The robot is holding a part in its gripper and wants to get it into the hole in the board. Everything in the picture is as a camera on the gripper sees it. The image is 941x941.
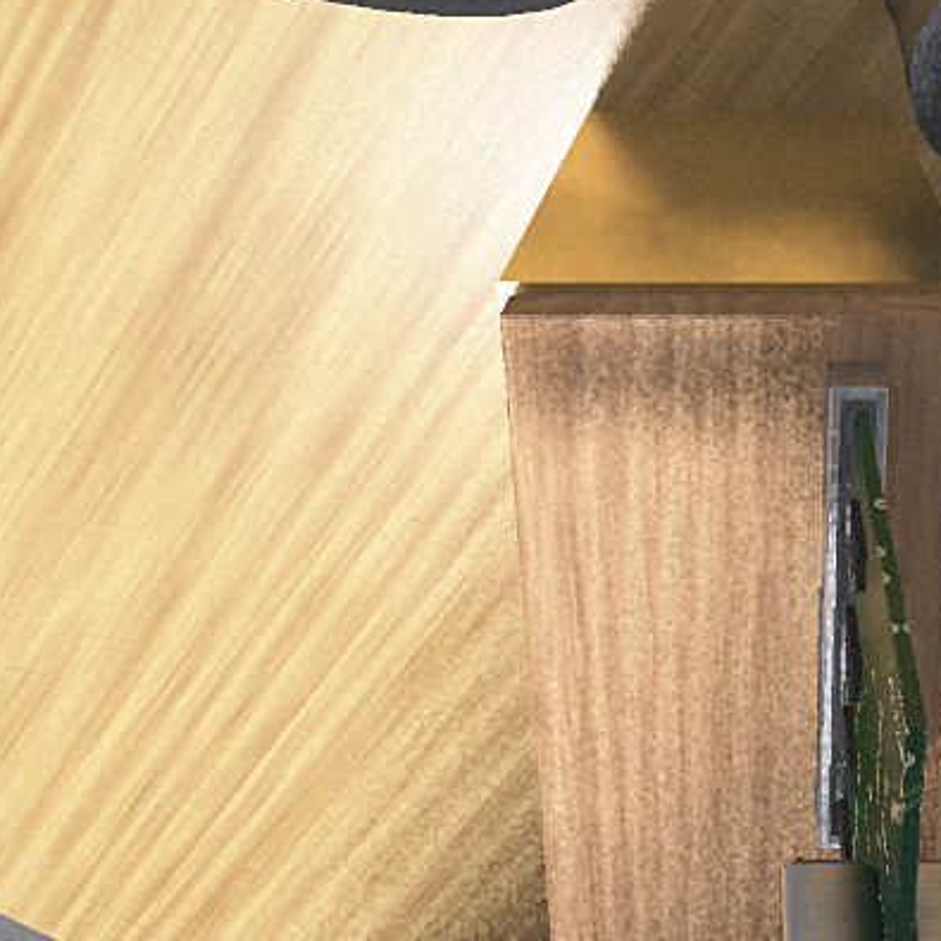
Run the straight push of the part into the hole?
Yes. It's lined up and straight, so guide it straight in.
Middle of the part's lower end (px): (851, 639)
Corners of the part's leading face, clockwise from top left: (852, 418), (866, 418), (850, 829), (838, 829)
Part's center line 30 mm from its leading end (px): (875, 841)
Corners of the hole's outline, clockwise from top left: (845, 403), (872, 403), (854, 839), (831, 839)
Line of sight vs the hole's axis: 40 deg
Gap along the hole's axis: 0.2 mm
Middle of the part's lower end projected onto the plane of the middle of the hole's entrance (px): (851, 638)
